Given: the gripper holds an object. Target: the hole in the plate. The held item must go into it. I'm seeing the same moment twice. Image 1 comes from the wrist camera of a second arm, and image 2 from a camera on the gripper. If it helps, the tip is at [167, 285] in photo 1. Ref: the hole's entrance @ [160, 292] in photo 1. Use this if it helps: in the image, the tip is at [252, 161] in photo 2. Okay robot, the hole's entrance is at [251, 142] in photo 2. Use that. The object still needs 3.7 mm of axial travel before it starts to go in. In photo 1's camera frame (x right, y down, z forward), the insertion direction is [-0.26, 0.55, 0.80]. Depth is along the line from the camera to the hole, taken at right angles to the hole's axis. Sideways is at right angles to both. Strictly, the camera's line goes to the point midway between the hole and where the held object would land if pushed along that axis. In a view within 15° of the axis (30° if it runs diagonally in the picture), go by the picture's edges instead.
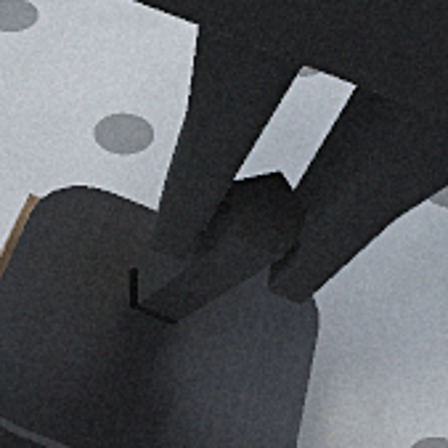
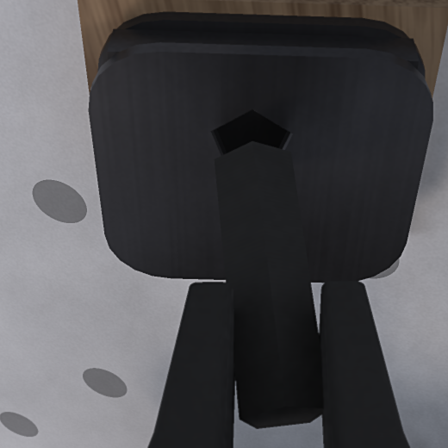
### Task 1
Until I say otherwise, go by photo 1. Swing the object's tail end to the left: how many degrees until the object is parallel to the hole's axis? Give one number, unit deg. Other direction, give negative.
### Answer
+10
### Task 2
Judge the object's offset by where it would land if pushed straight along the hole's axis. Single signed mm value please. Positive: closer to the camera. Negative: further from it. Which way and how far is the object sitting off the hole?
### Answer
0.9
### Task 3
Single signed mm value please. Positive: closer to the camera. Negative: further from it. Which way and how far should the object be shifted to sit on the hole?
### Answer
-0.9
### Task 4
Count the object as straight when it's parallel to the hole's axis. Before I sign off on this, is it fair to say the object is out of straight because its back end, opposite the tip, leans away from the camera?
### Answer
No
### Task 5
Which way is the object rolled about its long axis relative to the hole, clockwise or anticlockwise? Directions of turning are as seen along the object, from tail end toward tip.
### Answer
Anticlockwise
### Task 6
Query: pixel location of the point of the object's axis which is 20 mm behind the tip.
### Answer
[211, 253]
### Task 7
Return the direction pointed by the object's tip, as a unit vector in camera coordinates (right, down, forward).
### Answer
[-0.28, 0.23, 0.93]
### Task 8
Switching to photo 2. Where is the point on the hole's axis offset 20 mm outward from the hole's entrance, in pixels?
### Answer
[249, 231]
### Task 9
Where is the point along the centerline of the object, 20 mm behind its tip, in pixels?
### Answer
[267, 276]
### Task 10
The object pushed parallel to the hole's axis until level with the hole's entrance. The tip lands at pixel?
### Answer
[253, 146]
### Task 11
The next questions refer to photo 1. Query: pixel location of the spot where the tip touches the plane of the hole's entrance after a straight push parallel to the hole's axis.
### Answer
[161, 297]
